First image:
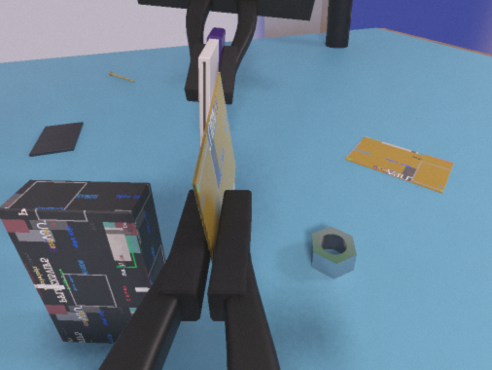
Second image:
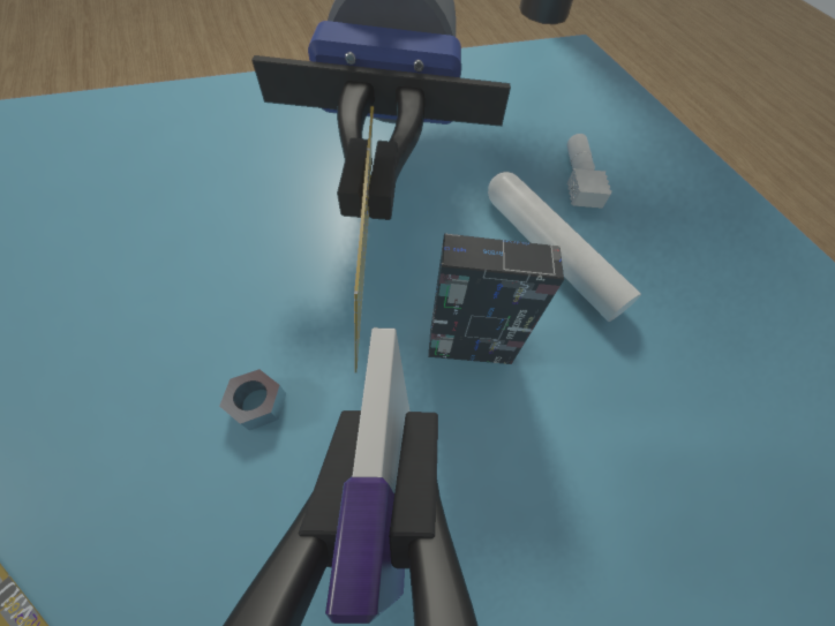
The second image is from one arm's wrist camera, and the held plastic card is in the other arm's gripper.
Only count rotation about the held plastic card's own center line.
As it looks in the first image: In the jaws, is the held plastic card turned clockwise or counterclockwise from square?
Counterclockwise
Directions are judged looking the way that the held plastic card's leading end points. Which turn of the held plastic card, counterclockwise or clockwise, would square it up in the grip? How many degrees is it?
Clockwise, 6°
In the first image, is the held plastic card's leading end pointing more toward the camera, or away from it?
Away
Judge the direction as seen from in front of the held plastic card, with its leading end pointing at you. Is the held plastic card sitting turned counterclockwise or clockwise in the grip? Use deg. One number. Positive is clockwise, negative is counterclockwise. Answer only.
+6
